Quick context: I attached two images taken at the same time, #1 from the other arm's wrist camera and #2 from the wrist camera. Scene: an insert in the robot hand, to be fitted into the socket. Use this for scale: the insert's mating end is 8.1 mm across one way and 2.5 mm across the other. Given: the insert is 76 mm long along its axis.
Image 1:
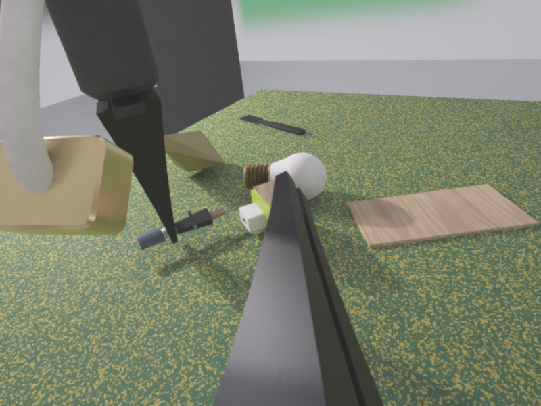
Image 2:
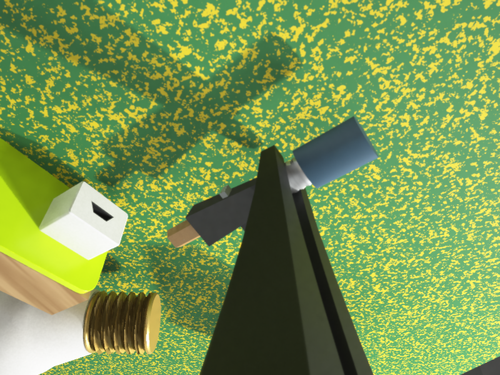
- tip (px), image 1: (224, 210)
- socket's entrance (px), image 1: (244, 220)
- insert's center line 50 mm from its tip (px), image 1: (170, 231)
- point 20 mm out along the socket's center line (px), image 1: (222, 228)
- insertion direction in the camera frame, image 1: [0.90, -0.31, 0.30]
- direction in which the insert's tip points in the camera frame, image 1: [0.87, -0.34, 0.35]
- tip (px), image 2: (172, 240)
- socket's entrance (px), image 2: (101, 213)
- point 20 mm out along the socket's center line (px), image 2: (145, 189)
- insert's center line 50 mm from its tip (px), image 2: (288, 179)
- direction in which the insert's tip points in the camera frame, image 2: [-0.79, 0.44, 0.43]
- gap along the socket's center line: 9.5 mm
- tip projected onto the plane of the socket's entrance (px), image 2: (153, 249)
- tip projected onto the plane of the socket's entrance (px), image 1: (234, 207)
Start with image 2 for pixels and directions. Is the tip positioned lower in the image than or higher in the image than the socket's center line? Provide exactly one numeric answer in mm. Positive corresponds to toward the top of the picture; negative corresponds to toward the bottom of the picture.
-19.6
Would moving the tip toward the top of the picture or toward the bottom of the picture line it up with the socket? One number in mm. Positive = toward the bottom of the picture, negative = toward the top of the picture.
-19.6
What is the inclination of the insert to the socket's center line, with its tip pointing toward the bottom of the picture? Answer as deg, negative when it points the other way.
3
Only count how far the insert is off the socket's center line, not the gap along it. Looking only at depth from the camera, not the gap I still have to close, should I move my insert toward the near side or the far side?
Toward the near side.
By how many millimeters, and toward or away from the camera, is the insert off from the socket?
14.9 mm away from the camera.
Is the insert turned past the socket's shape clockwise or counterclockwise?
clockwise
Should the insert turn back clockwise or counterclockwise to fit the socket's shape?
counterclockwise
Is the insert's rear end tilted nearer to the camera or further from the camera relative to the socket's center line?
nearer
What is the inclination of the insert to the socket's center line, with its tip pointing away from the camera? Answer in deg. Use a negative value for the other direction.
2
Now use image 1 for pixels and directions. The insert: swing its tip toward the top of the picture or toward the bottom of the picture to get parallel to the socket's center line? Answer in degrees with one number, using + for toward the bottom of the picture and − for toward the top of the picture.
2
